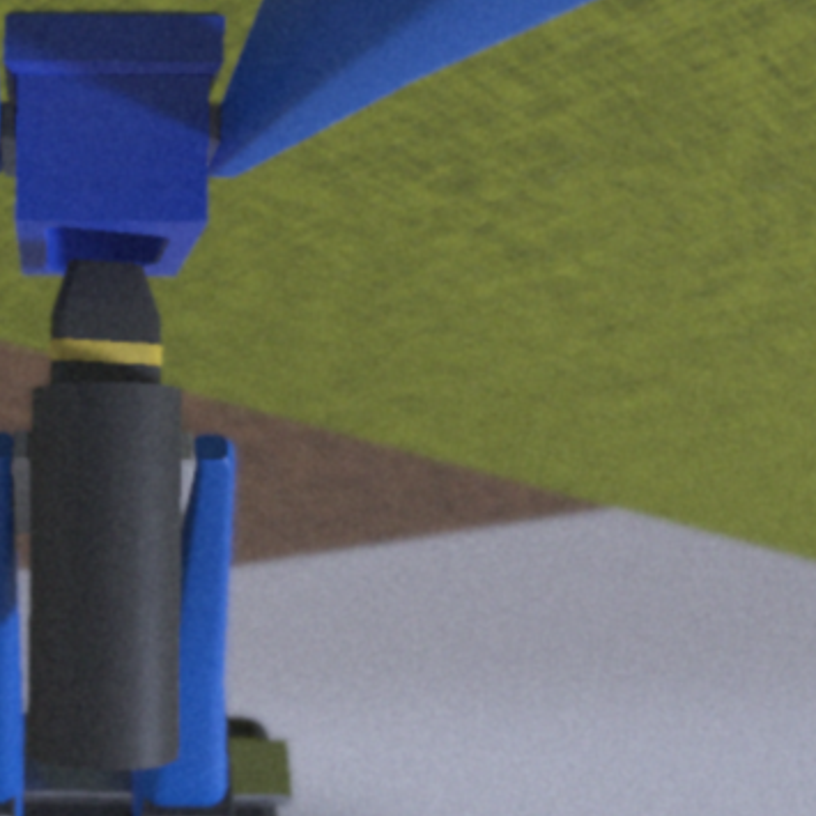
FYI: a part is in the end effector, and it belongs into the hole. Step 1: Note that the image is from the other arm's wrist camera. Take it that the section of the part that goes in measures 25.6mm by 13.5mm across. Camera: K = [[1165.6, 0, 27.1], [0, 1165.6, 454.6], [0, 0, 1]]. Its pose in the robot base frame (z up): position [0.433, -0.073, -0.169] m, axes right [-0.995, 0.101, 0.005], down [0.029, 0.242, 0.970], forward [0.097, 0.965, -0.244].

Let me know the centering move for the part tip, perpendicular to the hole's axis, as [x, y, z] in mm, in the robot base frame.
[0.0, 0.0, 0.0]

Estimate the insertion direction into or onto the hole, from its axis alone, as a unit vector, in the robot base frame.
[-0.04, -0.21, -0.98]

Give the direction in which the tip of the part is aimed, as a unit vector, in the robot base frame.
[-0.04, -0.21, -0.98]

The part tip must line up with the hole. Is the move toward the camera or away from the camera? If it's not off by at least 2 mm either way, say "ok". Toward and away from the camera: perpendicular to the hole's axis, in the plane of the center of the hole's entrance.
ok

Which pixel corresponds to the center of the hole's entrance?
[104, 251]

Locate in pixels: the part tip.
[103, 272]

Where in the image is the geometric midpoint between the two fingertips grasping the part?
[103, 445]

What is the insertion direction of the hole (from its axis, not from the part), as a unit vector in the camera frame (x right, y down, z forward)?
[0.01, -1.00, 0.03]

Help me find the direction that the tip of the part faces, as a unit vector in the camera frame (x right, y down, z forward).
[0.01, -1.00, 0.03]
